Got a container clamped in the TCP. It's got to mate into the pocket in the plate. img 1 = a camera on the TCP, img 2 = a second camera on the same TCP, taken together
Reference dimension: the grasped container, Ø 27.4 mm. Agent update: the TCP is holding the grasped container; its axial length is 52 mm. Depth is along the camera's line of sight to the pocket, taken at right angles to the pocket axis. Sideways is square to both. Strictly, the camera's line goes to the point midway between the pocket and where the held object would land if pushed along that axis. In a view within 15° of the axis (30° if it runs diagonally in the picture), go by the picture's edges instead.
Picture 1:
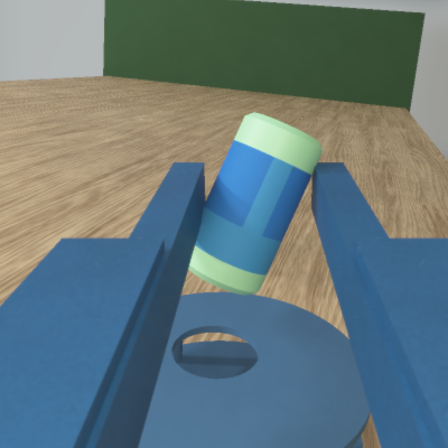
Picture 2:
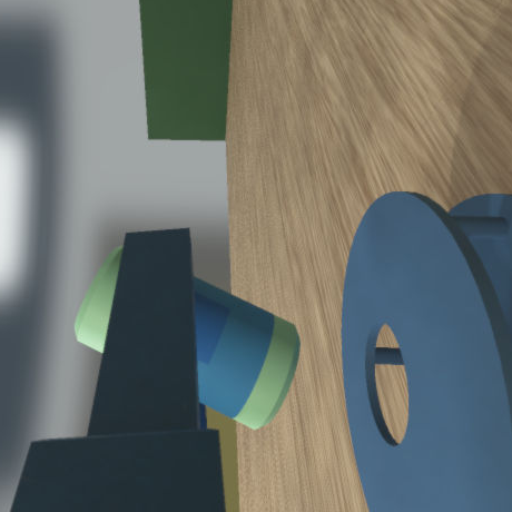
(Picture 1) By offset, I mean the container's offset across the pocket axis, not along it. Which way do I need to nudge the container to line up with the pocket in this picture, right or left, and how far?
Right, 1.0 mm
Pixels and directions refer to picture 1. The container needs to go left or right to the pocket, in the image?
Right
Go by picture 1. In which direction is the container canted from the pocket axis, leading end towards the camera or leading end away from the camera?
towards
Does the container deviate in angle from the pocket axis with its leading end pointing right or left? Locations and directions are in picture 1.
left
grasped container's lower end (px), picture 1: (218, 277)
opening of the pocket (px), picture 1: (215, 350)
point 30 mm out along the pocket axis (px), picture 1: (222, 265)
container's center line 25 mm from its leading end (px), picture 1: (250, 205)
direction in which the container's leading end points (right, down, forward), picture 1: [-0.41, 0.91, -0.02]
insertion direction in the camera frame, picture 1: [-0.09, 0.97, 0.21]
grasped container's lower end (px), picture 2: (279, 377)
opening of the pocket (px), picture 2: (384, 380)
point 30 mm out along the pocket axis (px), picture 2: (263, 375)
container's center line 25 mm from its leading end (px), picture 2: (190, 334)
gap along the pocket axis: 25.7 mm
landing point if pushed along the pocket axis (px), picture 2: (382, 382)
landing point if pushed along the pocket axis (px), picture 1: (212, 348)
